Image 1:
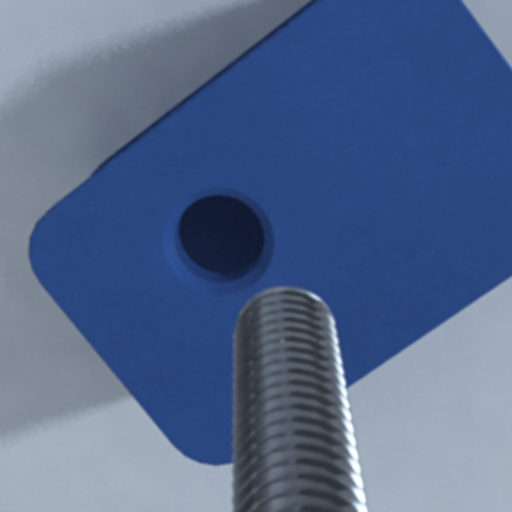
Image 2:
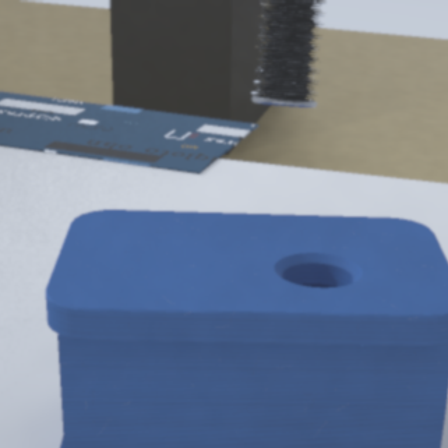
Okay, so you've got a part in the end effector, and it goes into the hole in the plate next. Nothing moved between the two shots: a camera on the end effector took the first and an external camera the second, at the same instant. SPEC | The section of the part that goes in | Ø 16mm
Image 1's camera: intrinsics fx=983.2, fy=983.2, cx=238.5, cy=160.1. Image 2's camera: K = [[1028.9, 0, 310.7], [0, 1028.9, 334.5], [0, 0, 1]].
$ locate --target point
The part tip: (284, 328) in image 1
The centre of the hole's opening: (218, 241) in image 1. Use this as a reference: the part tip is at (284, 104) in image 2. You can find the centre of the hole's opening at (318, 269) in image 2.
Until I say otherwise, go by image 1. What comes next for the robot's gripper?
Swing the part's back end 7 degrees to the left and 9 degrees nearer to the camera, pivoting on its leading end. Shift the part 15 mm to the left. Then push it straight in.
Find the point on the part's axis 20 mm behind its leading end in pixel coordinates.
(291, 406)
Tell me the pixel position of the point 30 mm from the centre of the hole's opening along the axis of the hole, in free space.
(198, 292)
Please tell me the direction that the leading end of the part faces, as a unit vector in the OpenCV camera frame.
[0.00, -0.37, 0.93]
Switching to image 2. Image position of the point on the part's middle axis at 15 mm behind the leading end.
(289, 38)
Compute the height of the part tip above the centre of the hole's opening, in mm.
37
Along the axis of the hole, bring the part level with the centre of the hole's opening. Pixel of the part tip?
(277, 251)
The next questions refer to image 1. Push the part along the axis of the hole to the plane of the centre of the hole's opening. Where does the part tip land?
(292, 258)
